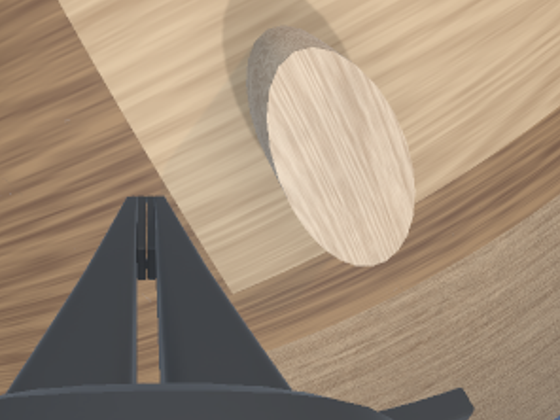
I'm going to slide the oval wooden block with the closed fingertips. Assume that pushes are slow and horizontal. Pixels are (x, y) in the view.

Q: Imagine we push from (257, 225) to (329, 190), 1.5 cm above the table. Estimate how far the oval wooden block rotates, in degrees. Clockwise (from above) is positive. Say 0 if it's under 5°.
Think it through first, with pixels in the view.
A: In the view, it goes mostly right.
The center of mass is at (334, 153). Projected to the push's height, it's at (329, 147).
The push's line passes below the center of mass.
Pushing right, below the center of mass, turns it counterclockwise.
Answer: -24
